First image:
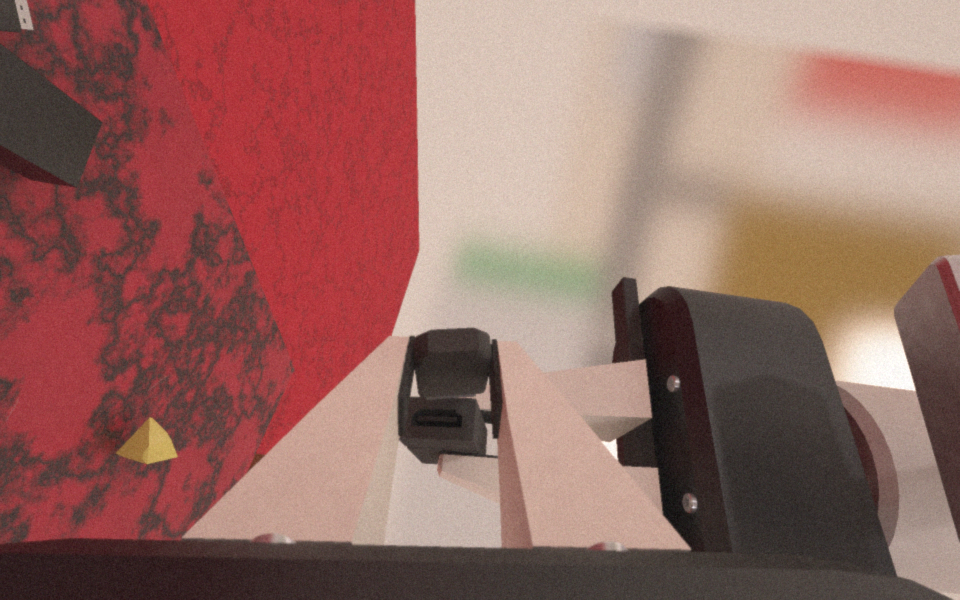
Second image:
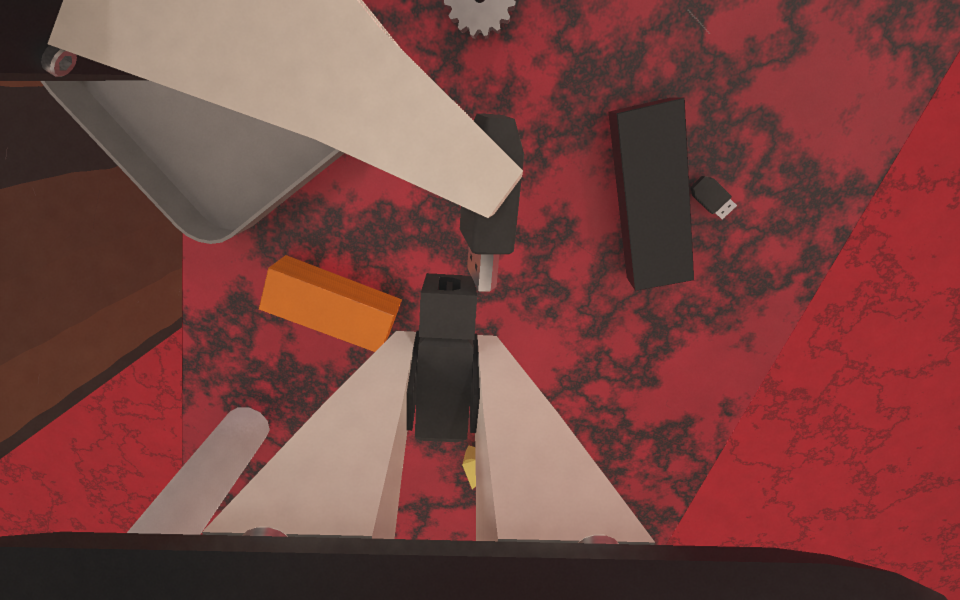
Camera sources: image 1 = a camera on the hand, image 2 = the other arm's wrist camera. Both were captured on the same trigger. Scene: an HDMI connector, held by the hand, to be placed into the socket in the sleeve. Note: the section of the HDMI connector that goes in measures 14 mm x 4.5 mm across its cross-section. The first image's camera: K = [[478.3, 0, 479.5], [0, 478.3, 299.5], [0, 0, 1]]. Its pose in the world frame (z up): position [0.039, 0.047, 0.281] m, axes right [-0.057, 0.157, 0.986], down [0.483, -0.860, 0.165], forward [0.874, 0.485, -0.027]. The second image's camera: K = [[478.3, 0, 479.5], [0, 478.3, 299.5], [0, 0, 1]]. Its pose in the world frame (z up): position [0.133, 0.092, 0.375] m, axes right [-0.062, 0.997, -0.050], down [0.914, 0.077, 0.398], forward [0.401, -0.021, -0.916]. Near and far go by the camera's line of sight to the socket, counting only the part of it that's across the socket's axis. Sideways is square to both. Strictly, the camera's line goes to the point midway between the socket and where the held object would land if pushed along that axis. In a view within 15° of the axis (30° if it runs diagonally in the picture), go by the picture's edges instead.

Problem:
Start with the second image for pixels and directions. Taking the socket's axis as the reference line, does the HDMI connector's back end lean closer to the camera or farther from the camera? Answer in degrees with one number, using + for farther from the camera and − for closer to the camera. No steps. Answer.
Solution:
-10
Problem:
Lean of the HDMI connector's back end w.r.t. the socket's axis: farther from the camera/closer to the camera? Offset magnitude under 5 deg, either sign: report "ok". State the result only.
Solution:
closer
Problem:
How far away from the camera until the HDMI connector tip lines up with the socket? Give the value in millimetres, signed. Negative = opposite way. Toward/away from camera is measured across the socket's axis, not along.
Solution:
3
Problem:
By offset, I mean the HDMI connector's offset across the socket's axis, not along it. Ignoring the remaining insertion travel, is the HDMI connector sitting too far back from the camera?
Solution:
No.
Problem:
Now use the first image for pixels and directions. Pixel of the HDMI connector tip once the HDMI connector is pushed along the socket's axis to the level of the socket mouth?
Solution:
[451, 393]
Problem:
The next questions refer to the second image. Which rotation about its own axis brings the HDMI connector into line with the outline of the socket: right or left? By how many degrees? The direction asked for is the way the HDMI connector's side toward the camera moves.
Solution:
9 deg left
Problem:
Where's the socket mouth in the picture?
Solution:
[449, 283]
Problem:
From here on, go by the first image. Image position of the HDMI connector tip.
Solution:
[450, 390]
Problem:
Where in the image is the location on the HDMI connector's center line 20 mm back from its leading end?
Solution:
[452, 365]
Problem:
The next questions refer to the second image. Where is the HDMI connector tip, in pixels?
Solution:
[482, 279]
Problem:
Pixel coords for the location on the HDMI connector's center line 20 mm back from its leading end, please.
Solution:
[488, 192]
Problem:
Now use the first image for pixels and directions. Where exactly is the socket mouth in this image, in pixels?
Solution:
[437, 417]
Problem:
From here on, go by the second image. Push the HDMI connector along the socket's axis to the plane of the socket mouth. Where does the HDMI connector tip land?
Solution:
[481, 288]
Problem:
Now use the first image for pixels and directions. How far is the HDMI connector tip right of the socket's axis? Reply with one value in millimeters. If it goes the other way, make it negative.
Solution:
7
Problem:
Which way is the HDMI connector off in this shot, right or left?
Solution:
It's off to the right.
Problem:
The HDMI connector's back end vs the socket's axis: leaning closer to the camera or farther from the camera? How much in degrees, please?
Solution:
6 deg closer
